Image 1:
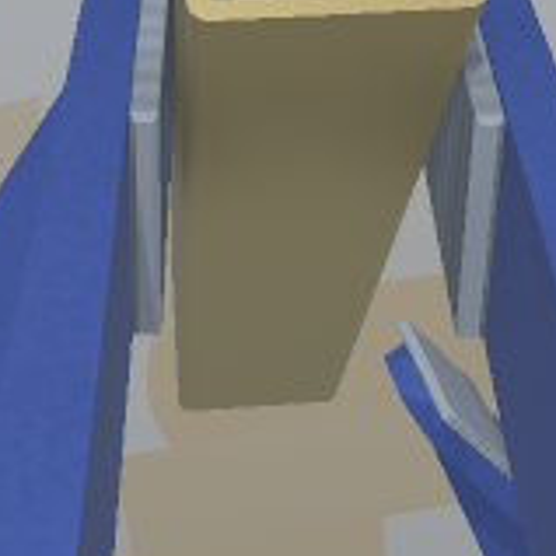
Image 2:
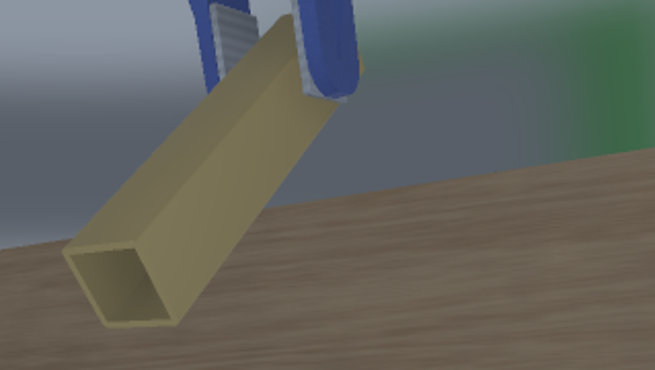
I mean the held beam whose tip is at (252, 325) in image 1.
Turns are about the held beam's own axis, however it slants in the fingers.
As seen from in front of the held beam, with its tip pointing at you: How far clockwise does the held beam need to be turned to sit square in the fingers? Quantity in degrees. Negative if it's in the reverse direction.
-5
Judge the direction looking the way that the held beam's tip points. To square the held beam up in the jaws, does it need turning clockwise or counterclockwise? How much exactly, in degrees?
clockwise, 5°
